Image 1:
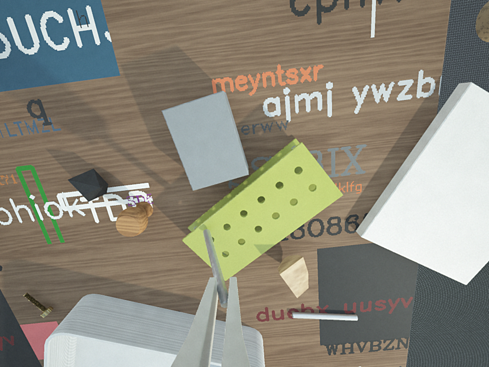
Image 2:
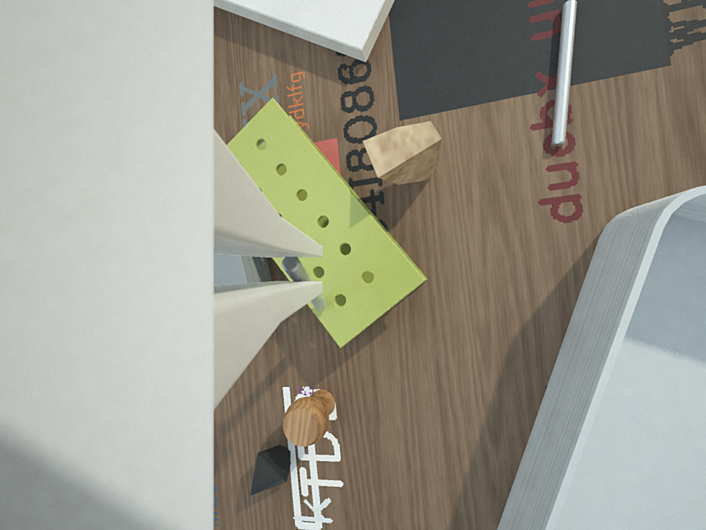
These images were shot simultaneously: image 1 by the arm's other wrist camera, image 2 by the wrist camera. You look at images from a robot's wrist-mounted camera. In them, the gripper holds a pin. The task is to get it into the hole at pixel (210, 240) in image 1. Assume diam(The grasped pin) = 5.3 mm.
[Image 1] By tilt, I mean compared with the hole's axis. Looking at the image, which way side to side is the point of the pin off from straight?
Left
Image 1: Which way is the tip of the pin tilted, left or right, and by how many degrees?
Left, 20 degrees
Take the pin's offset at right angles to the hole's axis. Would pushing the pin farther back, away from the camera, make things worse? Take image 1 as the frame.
No
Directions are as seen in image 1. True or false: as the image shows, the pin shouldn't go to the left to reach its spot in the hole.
True
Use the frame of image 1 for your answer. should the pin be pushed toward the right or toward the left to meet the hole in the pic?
toward the right
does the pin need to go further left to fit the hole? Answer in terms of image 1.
no
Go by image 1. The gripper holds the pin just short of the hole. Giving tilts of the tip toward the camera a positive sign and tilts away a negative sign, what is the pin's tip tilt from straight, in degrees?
+5°
